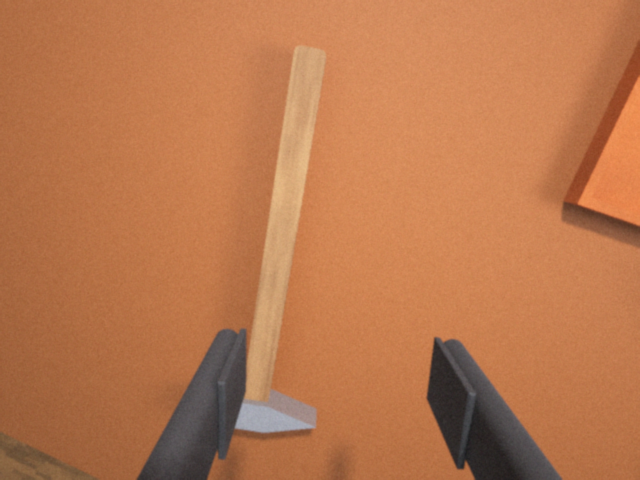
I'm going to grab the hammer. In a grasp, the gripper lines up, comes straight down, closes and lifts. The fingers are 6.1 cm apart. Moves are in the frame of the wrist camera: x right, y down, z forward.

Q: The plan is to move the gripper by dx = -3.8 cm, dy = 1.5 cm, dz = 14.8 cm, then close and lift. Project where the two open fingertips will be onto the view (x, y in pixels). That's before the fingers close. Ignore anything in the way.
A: (232, 316) and (318, 320)

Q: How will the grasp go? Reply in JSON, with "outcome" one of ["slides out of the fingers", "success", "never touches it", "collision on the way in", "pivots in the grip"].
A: {"outcome": "success"}
